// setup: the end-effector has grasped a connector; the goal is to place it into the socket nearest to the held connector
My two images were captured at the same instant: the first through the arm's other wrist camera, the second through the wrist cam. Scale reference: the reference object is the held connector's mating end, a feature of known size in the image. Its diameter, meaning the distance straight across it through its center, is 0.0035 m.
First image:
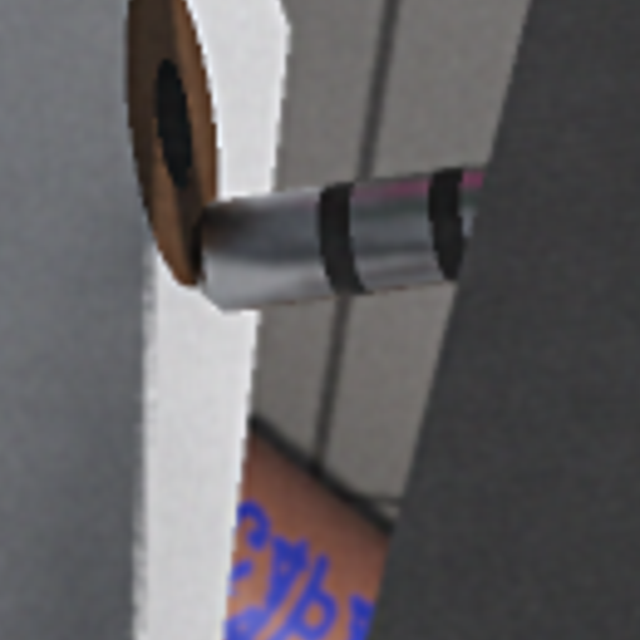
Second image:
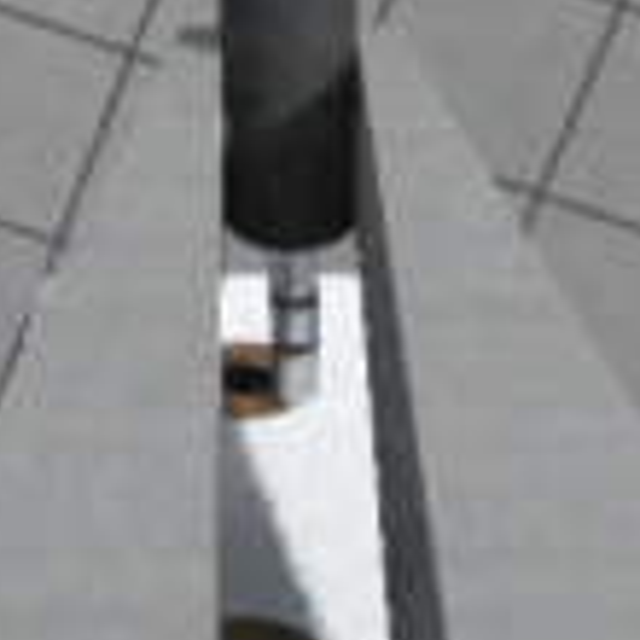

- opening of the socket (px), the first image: [172, 124]
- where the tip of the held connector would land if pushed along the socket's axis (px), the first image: [197, 259]
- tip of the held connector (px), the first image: [203, 259]

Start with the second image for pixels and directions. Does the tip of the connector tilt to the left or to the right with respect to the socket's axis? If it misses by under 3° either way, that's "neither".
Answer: neither
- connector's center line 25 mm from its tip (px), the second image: [288, 70]
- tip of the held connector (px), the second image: [295, 395]
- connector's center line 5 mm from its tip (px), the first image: [359, 237]
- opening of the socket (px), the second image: [243, 379]

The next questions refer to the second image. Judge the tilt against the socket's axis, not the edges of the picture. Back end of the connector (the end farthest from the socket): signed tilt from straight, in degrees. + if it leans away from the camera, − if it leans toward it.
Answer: -2°

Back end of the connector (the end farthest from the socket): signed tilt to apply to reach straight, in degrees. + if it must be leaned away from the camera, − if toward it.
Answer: 2°

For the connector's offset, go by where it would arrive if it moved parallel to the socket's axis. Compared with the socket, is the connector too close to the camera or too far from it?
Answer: Too close

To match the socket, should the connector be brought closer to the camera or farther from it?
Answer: Farther

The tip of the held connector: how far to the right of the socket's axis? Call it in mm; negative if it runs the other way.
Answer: 4

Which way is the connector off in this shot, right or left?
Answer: It's off to the right.
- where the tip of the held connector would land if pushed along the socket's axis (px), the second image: [295, 398]
